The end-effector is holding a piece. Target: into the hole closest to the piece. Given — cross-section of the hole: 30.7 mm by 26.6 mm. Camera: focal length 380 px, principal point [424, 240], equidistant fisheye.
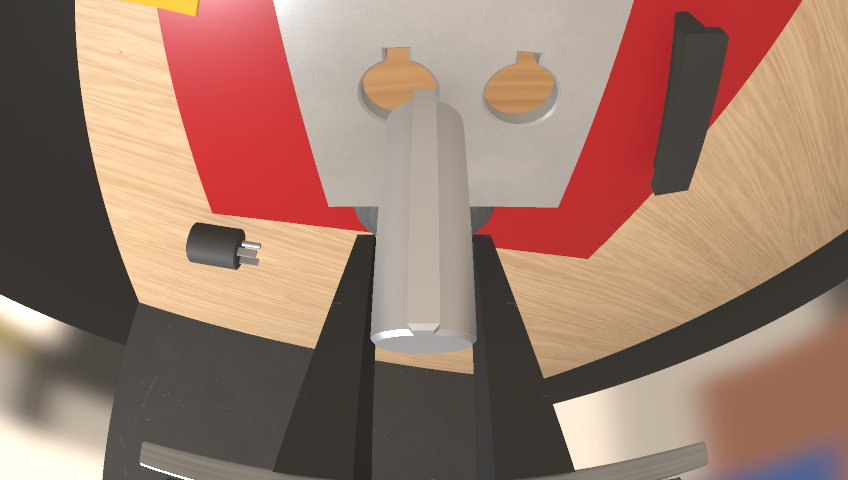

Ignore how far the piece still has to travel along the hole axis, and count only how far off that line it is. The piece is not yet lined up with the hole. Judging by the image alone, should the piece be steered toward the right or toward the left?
Toward the left
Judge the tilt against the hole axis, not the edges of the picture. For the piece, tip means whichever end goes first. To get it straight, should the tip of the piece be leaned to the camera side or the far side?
Lean it 6.6° to the far side.
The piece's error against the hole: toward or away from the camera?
Away
